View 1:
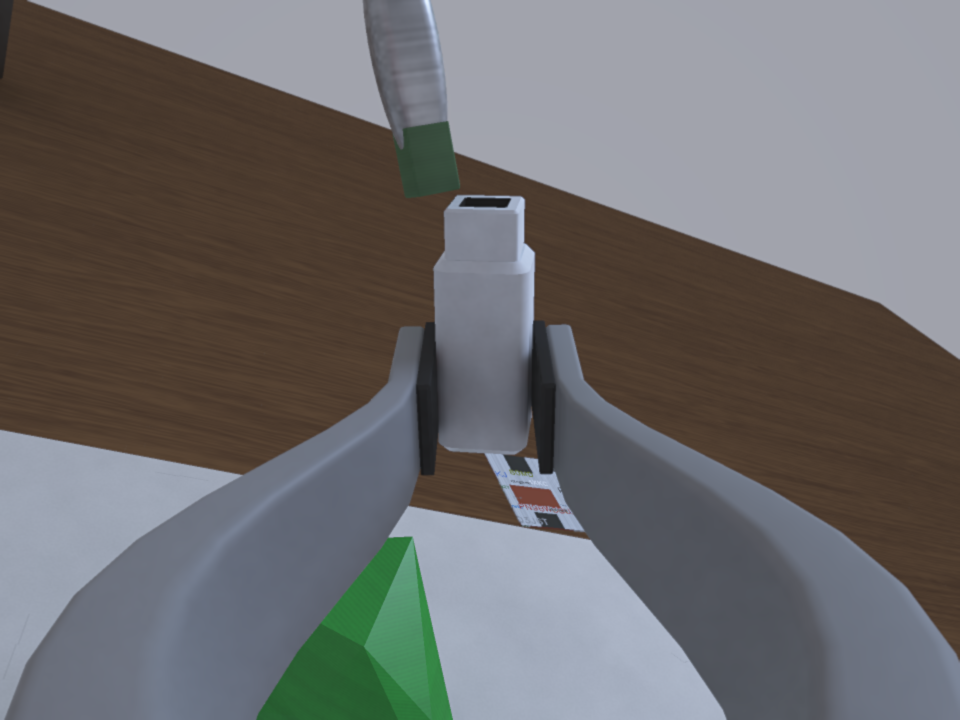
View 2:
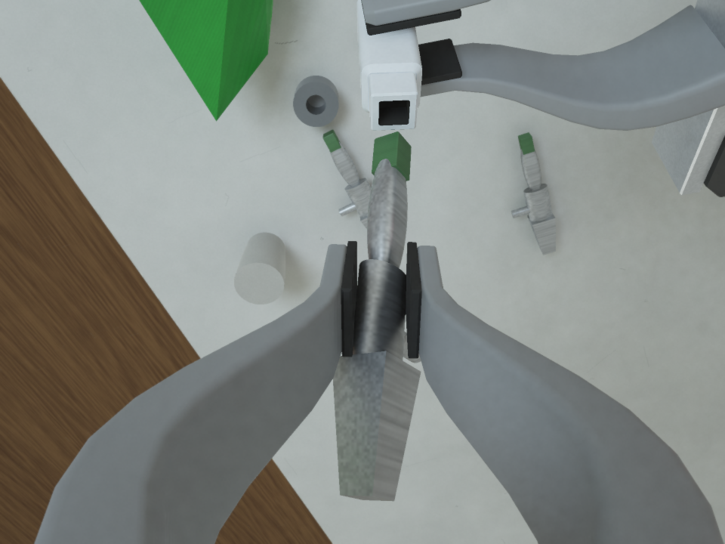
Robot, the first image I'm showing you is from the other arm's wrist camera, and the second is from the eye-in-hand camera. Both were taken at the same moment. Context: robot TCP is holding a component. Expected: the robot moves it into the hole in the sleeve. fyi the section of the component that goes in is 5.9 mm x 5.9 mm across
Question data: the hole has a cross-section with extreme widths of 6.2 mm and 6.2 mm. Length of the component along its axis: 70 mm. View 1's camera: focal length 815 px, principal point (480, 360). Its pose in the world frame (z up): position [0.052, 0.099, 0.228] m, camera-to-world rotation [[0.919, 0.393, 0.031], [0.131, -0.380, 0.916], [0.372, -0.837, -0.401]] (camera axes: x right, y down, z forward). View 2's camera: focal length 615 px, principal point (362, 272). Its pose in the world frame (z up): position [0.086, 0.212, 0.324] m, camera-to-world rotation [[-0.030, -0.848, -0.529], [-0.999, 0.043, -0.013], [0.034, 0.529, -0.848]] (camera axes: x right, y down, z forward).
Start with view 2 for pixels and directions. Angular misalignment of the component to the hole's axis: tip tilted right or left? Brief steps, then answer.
Tip at (393, 142)
50 mm back along its center line: (376, 375)
If it were straight, that would be at (415, 354)
The difference has a component of 42.6 px left
At about 5.92 px/mm, that's 42.6 / 5.92 = 7.2 mm
Its back end leans asin(7.2 / 50) = 8° that way, so its tip points right
Final answer: right
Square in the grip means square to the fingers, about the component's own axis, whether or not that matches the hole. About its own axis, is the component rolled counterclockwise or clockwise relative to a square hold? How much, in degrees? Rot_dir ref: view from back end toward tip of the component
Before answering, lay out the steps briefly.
Across its tip, its midline runs from (381, 146) to (405, 138)
Square in the fingers, that would run from (379, 141) to (407, 143)
So it's rolled about 31° counterclockwise
Final answer: counterclockwise, 31°
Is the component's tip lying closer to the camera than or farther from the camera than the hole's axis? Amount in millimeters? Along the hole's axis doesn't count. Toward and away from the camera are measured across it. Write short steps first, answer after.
View 2: tip at (393, 142), hole at (394, 113)
View 1: tip at (432, 193), hole at (485, 202)
Let g be the gap along the axis, d the offset away from view 2's camera, and s the offset to the right in view 2
s ≈ -0.8 mm
In view 2 it looks 5.9 mm out along the axis: 0.65 g + 0.76 d = 5.9
In view 1 it looks 1.1 mm out along the axis: 0.98 g - 0.2 s = 1.1
Solving: g = 1.0 mm, d = 6.9 mm
Final answer: farther, 6.9 mm
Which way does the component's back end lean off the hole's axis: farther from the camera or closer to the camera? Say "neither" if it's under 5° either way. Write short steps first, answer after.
If it were straight, the component would be seen about 43° from end-on
It's seen about 53° from end-on
Its back end leans 53 - 43 = 10° farther from the camera, so its tip points closer to the camera
Final answer: farther
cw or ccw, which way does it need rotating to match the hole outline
cw
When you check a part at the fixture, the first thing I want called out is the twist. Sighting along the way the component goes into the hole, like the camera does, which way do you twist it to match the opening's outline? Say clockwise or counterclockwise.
clockwise
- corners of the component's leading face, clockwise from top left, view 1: (404, 198), (445, 190), (461, 188), (418, 197)
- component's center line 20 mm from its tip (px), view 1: (401, 31)
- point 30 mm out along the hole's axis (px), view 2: (406, 227)
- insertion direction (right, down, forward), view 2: [-0.04, -0.81, 0.58]
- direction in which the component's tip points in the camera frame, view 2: [0.08, -0.91, 0.42]
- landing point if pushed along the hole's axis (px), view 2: (392, 139)
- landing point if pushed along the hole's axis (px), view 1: (432, 201)
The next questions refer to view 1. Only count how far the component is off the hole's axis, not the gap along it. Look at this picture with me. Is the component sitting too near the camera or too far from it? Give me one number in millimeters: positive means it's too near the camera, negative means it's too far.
-1.2 mm
